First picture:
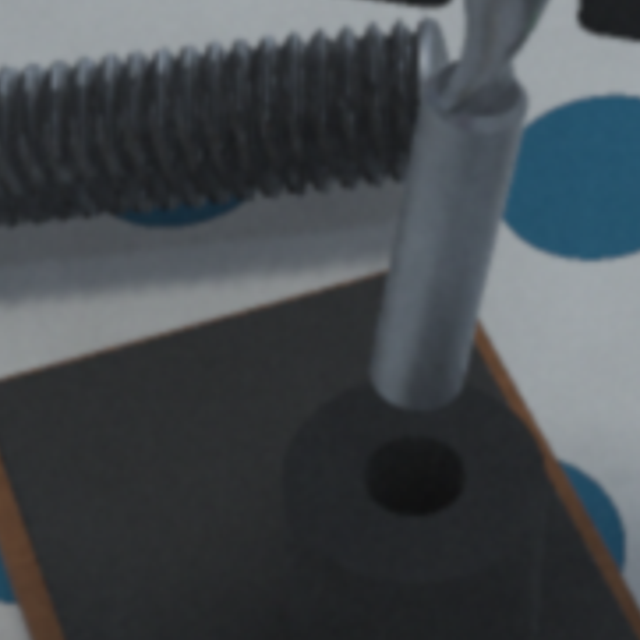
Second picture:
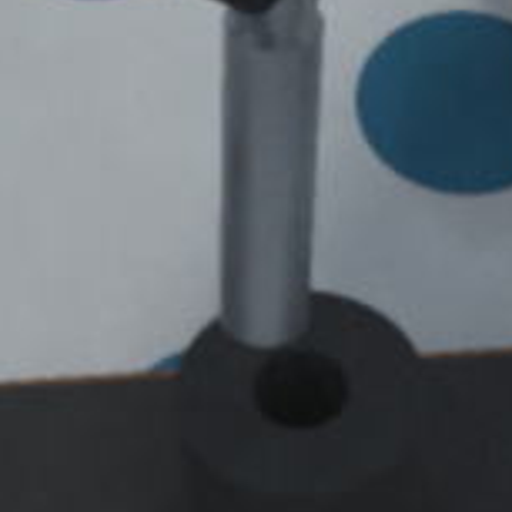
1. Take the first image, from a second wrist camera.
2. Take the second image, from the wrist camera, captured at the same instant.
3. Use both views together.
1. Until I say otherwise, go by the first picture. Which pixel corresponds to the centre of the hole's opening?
(414, 475)
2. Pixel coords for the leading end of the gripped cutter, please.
(415, 380)
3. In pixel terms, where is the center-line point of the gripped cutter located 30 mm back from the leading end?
(479, 82)
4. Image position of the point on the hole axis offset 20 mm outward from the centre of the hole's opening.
(414, 296)
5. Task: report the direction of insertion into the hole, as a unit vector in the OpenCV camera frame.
[-0.02, 0.67, 0.74]
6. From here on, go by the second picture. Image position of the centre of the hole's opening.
(300, 388)
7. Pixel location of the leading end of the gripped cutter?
(263, 320)
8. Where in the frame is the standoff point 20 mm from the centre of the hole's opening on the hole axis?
(296, 226)
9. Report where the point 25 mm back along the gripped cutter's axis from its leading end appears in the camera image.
(272, 65)
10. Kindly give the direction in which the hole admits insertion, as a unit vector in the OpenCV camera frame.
[0.03, 0.65, 0.76]
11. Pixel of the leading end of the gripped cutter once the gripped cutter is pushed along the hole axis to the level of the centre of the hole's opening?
(266, 380)
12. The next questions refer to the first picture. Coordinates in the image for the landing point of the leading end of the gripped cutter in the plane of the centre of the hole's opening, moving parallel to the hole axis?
(415, 446)
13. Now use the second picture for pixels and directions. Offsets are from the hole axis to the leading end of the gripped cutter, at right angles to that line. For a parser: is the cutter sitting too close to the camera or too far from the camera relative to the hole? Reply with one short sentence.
It is too far from the camera.
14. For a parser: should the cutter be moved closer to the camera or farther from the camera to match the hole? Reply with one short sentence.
It should be moved closer to the camera.
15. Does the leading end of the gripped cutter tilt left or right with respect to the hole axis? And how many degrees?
Left, 3.1 degrees
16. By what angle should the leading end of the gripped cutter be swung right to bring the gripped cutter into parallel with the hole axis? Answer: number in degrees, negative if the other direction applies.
3.1
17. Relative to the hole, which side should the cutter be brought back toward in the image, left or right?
Right
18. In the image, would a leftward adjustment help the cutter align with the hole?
No
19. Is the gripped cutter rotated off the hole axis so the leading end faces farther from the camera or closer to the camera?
Closer
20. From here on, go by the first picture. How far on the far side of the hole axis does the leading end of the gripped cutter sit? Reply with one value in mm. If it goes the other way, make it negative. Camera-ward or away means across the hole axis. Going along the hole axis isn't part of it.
2.9
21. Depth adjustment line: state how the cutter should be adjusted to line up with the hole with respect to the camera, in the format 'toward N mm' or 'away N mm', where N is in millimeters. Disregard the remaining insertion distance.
toward 2.9 mm
